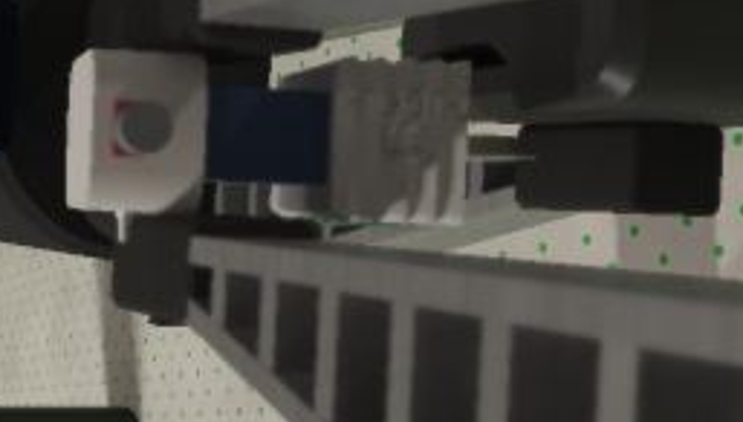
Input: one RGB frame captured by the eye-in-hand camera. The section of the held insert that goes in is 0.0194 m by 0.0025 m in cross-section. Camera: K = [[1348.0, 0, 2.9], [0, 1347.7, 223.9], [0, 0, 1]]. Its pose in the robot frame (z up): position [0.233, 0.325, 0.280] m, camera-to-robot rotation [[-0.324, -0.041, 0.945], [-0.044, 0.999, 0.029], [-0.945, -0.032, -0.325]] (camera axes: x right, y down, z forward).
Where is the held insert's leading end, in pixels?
(501, 149)

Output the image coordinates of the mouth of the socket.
(455, 59)

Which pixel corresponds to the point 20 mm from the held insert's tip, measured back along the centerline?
(322, 142)

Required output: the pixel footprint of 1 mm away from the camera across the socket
4.8

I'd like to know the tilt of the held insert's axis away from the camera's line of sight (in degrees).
66

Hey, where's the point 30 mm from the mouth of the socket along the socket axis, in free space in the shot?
(224, 42)

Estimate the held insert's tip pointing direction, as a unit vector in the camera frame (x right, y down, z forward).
[1.00, 0.04, 0.07]

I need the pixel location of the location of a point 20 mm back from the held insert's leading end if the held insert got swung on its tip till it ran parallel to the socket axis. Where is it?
(337, 140)

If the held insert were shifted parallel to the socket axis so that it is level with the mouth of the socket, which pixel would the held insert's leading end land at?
(523, 150)

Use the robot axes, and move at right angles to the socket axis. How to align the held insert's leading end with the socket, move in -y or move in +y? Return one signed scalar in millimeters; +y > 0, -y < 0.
-11.2

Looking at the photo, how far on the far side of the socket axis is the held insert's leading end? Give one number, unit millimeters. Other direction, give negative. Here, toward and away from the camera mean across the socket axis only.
-14.7

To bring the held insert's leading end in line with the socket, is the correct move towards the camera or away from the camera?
Away

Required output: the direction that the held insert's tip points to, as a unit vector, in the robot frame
[-0.26, -0.01, -0.97]

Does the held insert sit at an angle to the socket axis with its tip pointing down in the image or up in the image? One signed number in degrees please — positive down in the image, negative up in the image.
-1

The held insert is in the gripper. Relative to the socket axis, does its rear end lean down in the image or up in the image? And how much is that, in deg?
1 deg down

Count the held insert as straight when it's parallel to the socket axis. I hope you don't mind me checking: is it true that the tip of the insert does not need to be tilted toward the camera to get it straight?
Yes

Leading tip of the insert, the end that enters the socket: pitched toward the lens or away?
Toward the lens

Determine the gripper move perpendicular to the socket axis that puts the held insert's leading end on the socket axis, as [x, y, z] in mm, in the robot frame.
[13.8, -11.2, -0.9]
